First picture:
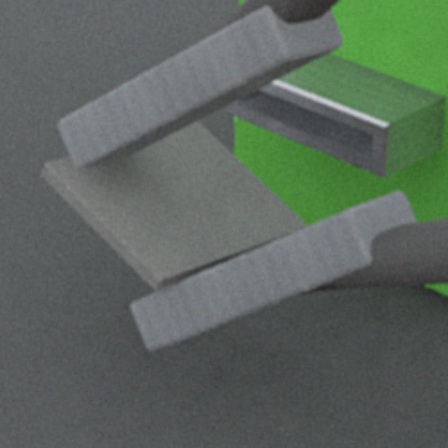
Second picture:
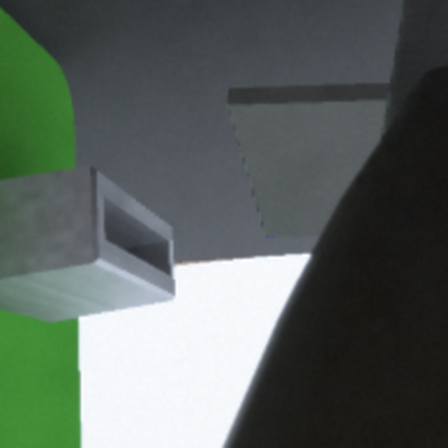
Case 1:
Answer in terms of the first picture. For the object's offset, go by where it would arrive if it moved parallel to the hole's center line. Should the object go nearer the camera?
Yes

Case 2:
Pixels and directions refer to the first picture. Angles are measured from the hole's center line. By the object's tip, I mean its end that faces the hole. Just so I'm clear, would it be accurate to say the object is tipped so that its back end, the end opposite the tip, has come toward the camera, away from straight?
Yes

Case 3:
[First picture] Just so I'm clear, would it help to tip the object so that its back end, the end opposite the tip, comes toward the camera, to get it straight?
No

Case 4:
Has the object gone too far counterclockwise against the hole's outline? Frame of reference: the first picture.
No

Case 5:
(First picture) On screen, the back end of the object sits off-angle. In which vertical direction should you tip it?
Down

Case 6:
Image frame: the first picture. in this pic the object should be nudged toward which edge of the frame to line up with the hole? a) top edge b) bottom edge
a

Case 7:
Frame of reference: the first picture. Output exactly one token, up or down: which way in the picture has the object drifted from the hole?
down

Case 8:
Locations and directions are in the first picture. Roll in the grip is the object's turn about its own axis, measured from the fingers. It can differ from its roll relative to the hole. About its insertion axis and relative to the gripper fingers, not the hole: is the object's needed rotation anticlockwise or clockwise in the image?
clockwise
